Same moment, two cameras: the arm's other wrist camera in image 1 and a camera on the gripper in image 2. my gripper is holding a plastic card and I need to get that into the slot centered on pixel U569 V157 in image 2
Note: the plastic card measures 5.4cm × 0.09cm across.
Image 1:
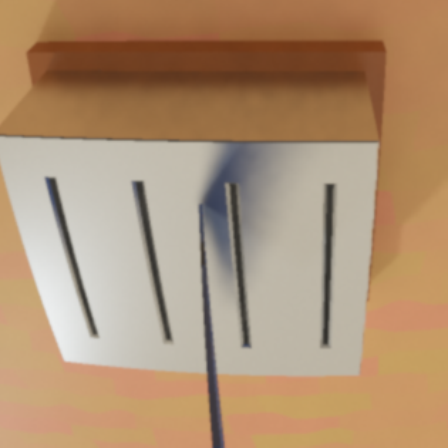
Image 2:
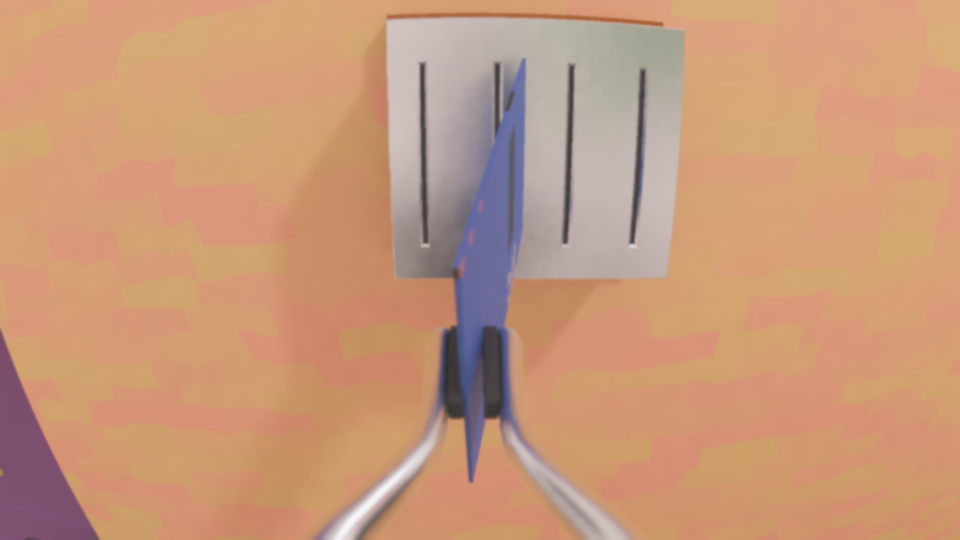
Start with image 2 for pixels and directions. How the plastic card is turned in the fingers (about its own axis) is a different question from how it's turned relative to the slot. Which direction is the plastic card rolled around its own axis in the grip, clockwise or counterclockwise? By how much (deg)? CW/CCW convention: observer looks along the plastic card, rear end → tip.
2° counterclockwise
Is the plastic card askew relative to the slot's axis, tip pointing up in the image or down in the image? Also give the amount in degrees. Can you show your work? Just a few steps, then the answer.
Tip at (523, 150)
50 mm back along its center line: (497, 260)
If it were straight, that would be at (546, 186)
The difference has a component of 79.9 px down in the image
At about 4.9 px/mm, that's 79.9 / 4.9 = 16.3 mm
Its rear end leans asin(16.3 / 50) = 19° that way, so its tip points up in the image
Answer: 19° up
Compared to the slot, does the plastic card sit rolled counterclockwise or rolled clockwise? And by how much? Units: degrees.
0°
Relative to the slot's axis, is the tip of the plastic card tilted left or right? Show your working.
Tip at (523, 150)
50 mm back along its center line: (497, 260)
If it were straight, that would be at (546, 186)
The difference has a component of 44.6 px left
At about 5.06 px/mm, that's 44.6 / 5.06 = 8.8 mm
Its rear end leans asin(8.8 / 50) = 10° that way, so its tip points right
Answer: right
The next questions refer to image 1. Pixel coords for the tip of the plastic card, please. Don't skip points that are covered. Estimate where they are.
(209, 309)
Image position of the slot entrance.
(153, 272)
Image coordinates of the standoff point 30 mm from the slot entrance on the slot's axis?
(128, 362)
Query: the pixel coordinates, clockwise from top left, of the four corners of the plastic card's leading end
(198, 209), (202, 209), (219, 394), (215, 395)
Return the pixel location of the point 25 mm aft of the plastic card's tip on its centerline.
(213, 362)
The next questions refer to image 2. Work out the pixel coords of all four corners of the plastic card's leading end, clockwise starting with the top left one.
(522, 62), (526, 62), (522, 225), (519, 225)
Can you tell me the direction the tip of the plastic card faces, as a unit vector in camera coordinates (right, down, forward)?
[0.18, -0.62, 0.76]
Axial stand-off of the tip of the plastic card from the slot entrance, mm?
8.9 mm
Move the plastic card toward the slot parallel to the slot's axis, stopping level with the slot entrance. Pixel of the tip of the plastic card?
(520, 146)
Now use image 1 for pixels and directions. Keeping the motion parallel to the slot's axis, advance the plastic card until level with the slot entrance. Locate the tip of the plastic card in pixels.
(213, 283)
